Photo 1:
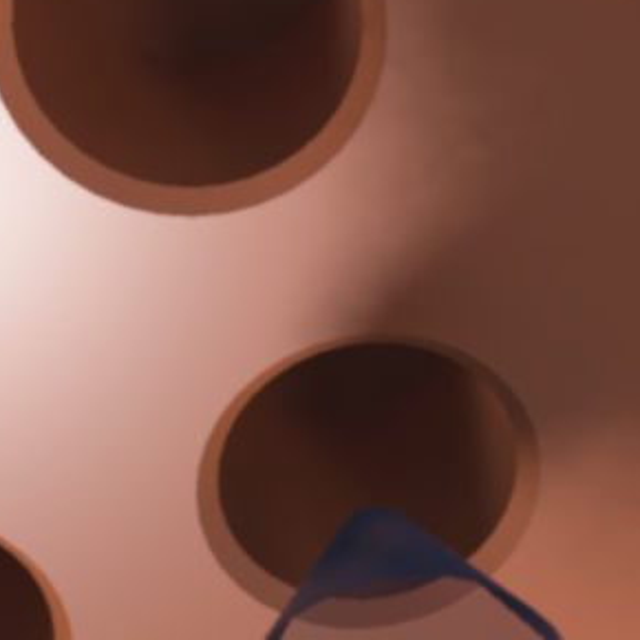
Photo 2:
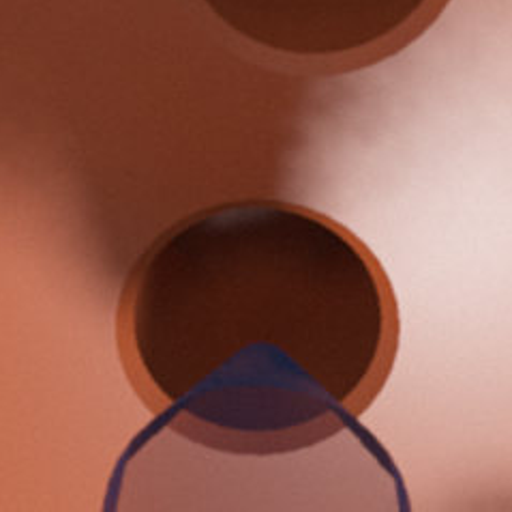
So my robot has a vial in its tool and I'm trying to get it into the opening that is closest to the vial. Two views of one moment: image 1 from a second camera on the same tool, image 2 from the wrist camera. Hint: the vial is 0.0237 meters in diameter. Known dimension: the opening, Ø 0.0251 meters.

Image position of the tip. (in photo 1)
(374, 539)
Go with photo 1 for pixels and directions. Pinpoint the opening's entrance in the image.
(371, 487)
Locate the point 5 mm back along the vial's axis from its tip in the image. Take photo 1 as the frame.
(380, 578)
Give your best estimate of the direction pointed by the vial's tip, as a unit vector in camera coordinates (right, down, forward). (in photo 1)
[-0.14, -0.29, 0.95]
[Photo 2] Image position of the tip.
(261, 371)
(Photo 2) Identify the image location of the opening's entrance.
(257, 331)
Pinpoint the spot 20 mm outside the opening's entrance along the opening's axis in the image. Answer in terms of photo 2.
(261, 461)
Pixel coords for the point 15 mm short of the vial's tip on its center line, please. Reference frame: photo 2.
(258, 472)
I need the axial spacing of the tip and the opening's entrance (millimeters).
6 mm
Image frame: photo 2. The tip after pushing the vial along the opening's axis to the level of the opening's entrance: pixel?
(260, 336)
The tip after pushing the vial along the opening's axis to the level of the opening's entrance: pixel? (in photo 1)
(367, 492)
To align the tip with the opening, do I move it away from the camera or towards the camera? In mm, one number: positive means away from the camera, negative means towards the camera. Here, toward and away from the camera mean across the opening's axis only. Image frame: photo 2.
-1
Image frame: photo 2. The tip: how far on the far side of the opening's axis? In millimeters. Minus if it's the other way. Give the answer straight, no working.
1
